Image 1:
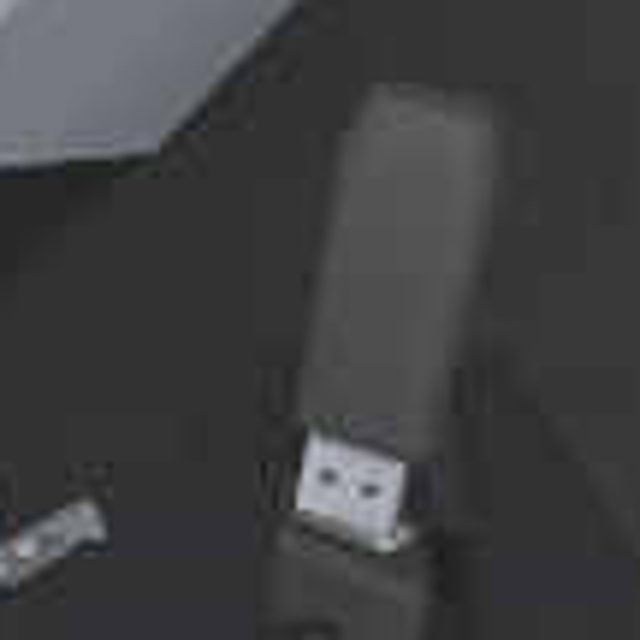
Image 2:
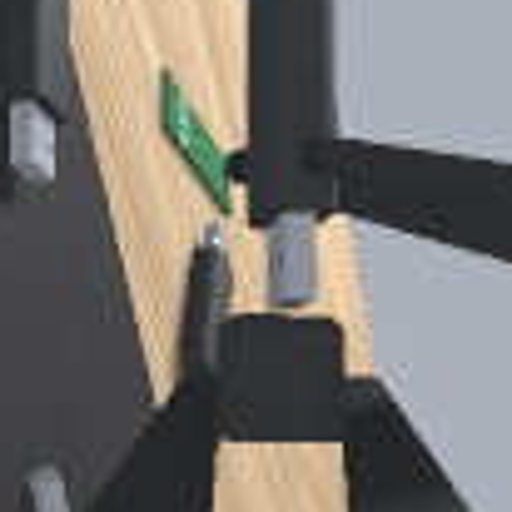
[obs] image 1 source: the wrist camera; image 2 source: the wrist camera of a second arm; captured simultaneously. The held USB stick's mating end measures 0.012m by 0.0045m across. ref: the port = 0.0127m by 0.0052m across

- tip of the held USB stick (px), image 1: (345, 515)
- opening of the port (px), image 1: (353, 522)
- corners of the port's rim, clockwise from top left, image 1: (298, 513), (320, 497), (408, 531), (388, 549)
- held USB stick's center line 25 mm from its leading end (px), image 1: (385, 332)
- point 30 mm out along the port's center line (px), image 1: (380, 297)
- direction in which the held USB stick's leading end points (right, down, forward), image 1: [-0.17, 0.91, 0.37]
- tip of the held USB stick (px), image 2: (290, 305)
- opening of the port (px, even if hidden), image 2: (275, 319)
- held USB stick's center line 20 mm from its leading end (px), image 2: (290, 164)
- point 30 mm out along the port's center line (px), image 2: (276, 104)
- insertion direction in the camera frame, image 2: [-0.01, 1.00, -0.05]
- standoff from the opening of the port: 2 mm
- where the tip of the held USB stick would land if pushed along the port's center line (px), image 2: (290, 319)
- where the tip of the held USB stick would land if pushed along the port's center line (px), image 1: (344, 529)
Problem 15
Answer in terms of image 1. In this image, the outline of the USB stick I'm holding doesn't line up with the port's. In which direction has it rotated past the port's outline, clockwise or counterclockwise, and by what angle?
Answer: Counterclockwise, 13°.
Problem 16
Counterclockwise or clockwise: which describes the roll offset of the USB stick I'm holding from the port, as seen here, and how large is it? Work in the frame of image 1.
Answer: Counterclockwise, 13°.
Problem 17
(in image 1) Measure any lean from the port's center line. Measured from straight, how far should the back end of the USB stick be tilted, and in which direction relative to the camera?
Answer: 2°, away from the camera
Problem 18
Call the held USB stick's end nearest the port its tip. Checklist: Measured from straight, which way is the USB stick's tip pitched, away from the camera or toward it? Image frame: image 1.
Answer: The tip is pitched 2° away from the camera.
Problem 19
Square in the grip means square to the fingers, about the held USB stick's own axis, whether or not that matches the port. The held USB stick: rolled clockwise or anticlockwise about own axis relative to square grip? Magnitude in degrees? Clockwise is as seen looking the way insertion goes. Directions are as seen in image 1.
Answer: 16° clockwise
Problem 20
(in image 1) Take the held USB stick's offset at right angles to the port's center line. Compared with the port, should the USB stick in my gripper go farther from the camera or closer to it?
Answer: It should go farther from the camera.
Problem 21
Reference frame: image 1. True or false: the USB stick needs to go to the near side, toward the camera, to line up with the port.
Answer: False
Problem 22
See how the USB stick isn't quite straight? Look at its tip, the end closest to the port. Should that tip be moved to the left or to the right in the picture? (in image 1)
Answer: Right
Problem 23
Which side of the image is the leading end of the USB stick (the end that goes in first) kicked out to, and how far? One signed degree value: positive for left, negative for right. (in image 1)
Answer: 5°
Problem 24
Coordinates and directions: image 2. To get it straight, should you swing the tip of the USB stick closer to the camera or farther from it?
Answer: farther
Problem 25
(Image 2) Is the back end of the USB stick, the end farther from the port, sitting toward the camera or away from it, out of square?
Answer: Away from it
